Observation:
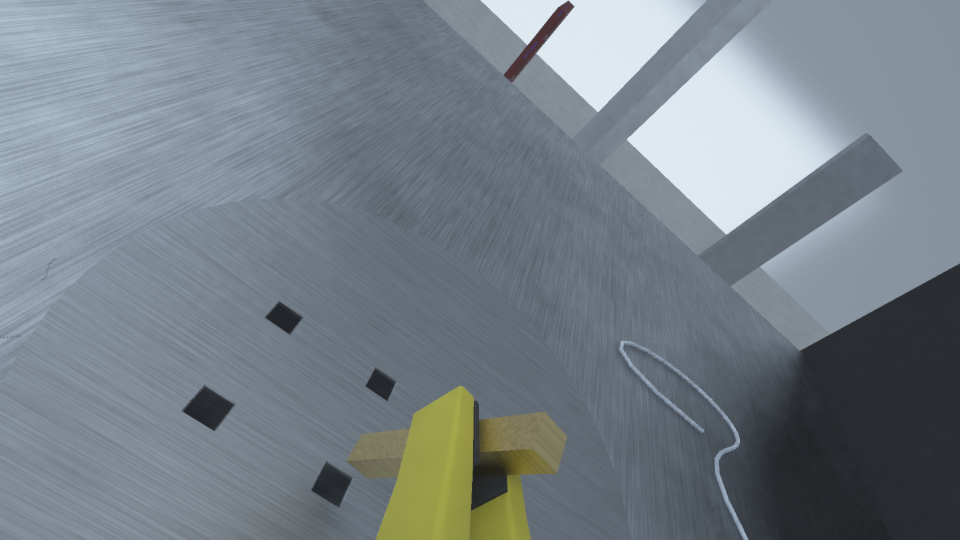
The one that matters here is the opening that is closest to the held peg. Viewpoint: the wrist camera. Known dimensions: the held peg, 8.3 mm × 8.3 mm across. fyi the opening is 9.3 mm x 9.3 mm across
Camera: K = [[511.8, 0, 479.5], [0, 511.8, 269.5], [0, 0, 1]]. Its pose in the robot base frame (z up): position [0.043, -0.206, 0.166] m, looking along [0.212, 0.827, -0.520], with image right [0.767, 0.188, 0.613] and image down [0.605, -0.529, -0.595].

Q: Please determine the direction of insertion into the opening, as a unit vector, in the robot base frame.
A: [0.00, 0.00, -1.00]
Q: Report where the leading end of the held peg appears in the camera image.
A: (364, 456)
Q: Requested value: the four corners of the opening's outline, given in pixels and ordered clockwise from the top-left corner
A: (327, 462), (352, 478), (339, 506), (312, 490)
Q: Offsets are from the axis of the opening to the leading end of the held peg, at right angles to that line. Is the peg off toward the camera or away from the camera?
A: away from the camera
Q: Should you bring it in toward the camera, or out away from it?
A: In toward the camera
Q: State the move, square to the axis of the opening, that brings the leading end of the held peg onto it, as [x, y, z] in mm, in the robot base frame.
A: [0.0, -1.4, 0.0]
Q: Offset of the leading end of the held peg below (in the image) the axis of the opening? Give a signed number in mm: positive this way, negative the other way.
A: -0.6
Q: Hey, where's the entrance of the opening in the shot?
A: (333, 484)
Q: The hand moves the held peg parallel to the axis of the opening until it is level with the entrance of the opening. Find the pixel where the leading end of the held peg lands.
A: (335, 479)
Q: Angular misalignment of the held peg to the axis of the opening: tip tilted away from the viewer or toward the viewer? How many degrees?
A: 8° away
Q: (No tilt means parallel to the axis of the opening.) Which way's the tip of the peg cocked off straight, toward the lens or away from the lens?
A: Away
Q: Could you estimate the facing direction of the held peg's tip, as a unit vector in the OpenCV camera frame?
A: [-0.72, 0.28, 0.64]
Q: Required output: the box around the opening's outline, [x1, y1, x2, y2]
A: [312, 462, 352, 506]
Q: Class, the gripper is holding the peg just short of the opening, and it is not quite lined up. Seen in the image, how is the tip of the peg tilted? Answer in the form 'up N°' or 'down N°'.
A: up 19°
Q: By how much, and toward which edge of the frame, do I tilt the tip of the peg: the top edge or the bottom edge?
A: 19° toward the bottom edge
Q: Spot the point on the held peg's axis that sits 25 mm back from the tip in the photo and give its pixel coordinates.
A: (423, 451)
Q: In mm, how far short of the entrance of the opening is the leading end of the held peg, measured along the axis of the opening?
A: 17.1 mm
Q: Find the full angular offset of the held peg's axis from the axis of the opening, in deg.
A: 21
